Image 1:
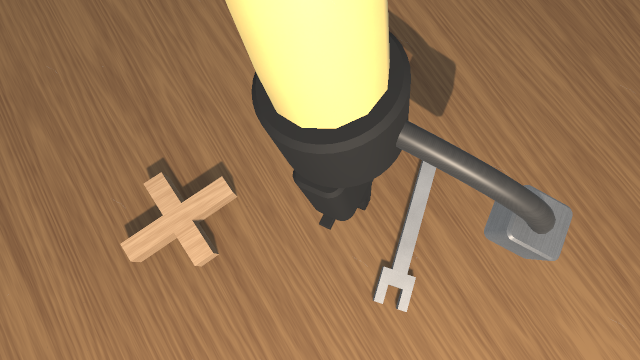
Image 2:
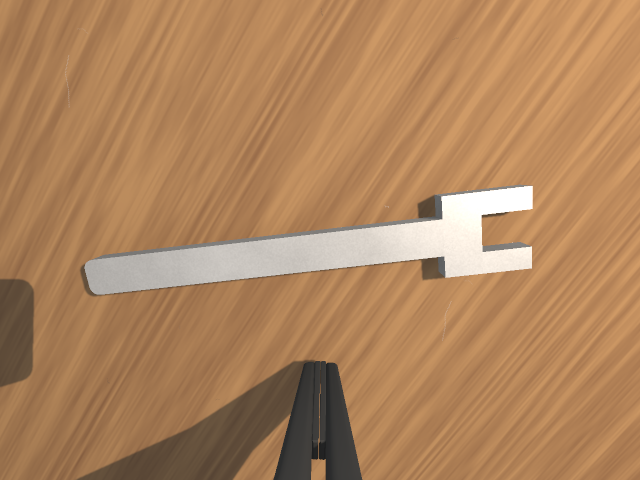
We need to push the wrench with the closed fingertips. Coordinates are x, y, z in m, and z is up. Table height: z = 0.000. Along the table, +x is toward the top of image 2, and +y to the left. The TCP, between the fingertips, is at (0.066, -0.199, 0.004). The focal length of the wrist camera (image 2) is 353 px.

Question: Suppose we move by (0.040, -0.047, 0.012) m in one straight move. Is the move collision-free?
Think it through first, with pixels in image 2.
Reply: Path of the gripper's tip: (320, 368) to (454, 285)
Height above the table: 0.004 m to 0.016 m
Nothing is in the way.
Answer: Yes

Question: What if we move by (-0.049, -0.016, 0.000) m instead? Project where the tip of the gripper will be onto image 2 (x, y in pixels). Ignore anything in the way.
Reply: (356, 470)
